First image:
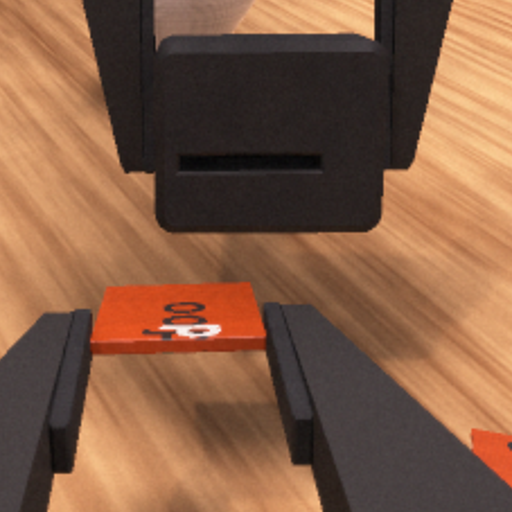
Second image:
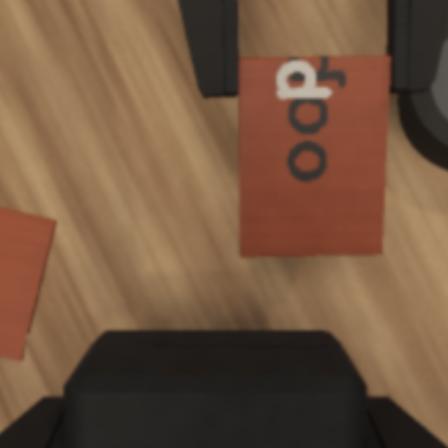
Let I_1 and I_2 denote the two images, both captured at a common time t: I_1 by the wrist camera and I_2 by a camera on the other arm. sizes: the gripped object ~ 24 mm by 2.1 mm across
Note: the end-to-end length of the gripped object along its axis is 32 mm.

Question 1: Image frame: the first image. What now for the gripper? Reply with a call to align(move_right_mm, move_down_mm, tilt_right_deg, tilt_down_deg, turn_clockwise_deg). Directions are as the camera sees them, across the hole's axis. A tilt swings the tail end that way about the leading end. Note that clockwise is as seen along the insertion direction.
align(12.2, -19.5, -1, 5, 1)
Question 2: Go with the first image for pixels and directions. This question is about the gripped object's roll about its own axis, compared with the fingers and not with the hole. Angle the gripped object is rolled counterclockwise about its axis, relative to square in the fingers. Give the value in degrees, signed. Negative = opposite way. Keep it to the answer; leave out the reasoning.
0
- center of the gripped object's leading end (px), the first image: (178, 290)
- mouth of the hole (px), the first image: (250, 163)
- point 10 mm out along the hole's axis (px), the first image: (253, 175)
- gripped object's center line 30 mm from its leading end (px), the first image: (178, 341)
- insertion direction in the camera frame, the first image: [0.03, -0.26, 0.97]
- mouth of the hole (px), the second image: (238, 344)
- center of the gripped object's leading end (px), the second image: (310, 255)
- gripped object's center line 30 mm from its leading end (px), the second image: (313, 69)
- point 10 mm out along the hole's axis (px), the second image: (239, 278)
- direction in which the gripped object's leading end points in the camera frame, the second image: [0.01, 0.96, 0.29]
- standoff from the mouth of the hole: 11 mm
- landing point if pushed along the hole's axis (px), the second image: (309, 320)
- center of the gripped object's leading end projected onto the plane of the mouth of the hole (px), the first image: (179, 270)
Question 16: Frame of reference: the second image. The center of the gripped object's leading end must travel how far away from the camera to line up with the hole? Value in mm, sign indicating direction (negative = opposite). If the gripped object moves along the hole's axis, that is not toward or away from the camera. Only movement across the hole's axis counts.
-20
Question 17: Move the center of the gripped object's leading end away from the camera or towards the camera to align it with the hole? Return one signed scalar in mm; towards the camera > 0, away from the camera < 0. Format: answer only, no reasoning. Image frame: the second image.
20
